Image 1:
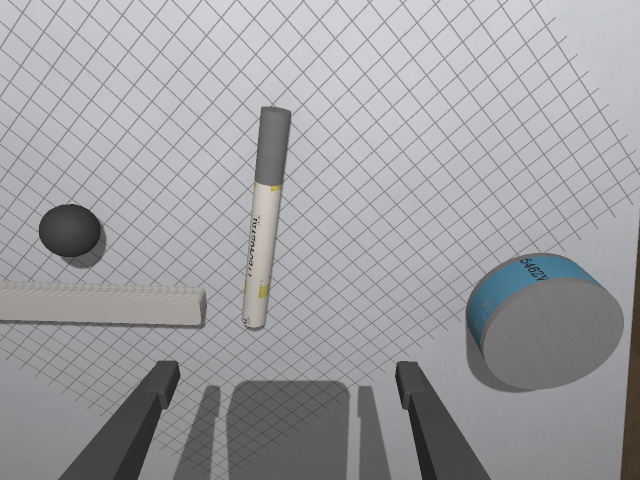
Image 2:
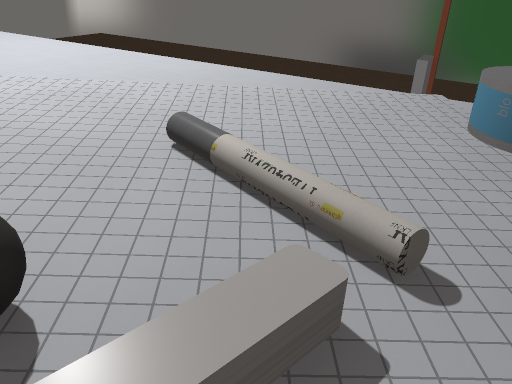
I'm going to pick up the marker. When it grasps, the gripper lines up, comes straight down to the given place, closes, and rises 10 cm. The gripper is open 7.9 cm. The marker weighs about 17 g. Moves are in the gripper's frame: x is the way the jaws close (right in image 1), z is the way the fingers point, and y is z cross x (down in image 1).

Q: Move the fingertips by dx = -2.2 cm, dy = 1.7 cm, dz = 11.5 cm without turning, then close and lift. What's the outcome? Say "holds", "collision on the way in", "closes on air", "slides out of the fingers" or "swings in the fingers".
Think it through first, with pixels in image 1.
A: Open fingertips: (202, 256) and (327, 257)
Their height above the table: 0.7 cm
Way in: clear.
The fingers overlap it by 0.9 cm from their tips.
Width at the pads: 1.5 cm
Once gripped, the pads press on it about 5° from head-on.
Weight: about 17 g
Center of mass: (263, 227), 2.1 cm horizontally from the middle of where it's gripped
The pads can hold that.
Answer: holds

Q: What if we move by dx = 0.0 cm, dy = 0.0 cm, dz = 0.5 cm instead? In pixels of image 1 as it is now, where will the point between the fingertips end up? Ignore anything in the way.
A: (288, 359)

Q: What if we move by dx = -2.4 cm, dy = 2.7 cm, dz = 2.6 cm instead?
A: (240, 372)
